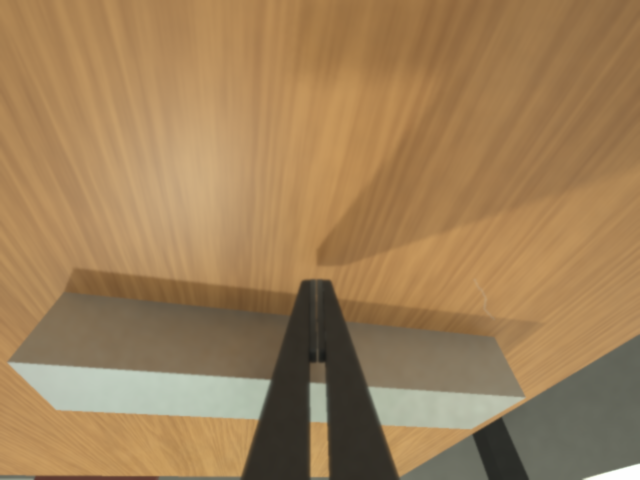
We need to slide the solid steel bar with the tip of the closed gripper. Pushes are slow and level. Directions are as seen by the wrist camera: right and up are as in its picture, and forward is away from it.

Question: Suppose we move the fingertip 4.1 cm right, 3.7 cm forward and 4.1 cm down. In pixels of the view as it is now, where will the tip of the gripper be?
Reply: (408, 361)

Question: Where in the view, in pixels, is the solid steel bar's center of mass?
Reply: (295, 370)

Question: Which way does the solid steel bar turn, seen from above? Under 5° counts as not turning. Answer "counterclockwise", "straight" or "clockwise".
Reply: clockwise

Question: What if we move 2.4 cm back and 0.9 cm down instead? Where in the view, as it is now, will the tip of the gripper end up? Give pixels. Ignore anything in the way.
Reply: (315, 337)

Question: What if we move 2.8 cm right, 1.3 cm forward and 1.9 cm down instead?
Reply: (392, 331)

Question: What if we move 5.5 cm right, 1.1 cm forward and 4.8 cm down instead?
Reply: (468, 414)

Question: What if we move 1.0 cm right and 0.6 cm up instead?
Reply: (347, 267)
